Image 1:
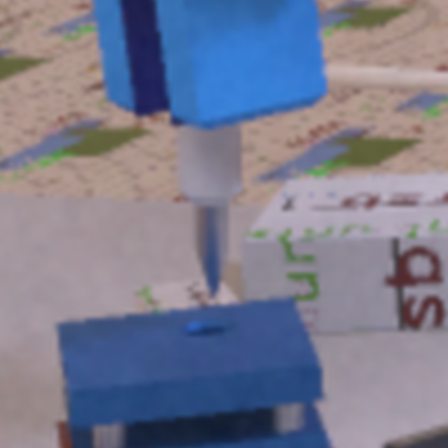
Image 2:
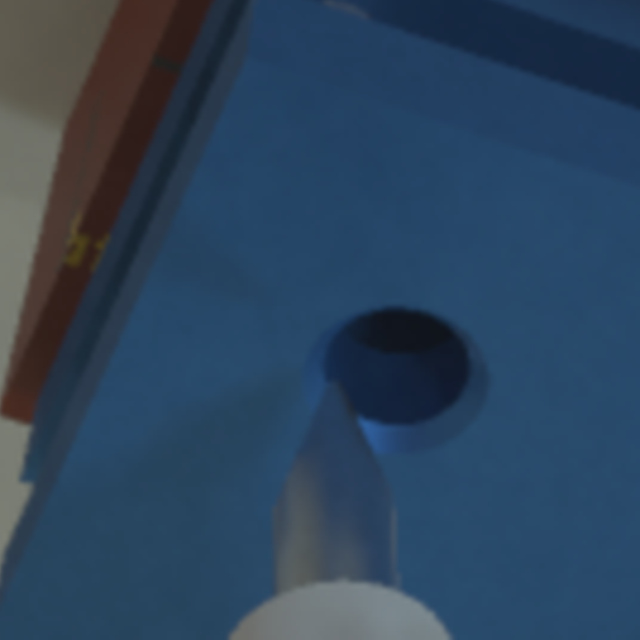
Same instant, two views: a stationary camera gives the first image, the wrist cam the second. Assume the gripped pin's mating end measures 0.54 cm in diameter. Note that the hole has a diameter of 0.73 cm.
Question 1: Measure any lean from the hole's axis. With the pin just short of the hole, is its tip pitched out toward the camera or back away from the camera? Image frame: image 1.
Back away from the camera

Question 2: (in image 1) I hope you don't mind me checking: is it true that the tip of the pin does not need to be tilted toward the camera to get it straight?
No
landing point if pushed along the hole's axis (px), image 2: [339, 332]
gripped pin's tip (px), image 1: [213, 298]

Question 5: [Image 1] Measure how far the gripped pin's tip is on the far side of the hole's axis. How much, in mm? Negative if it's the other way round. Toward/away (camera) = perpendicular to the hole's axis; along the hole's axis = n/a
3.7

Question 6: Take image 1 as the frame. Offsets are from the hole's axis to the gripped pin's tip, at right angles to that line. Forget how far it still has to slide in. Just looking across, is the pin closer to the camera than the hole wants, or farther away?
farther away
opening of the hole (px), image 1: [207, 327]
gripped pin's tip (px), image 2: [334, 387]
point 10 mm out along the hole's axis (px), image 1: [201, 266]
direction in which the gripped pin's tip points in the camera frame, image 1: [0.00, 0.91, 0.42]
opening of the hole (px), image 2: [395, 380]
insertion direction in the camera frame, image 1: [0.07, 0.92, 0.38]
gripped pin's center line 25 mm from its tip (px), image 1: [209, 144]

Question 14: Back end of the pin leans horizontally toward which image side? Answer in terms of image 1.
Right
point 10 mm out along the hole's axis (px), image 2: [386, 536]
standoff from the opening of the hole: 3.7 mm
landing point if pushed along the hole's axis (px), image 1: [216, 320]
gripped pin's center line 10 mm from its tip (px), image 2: [335, 541]
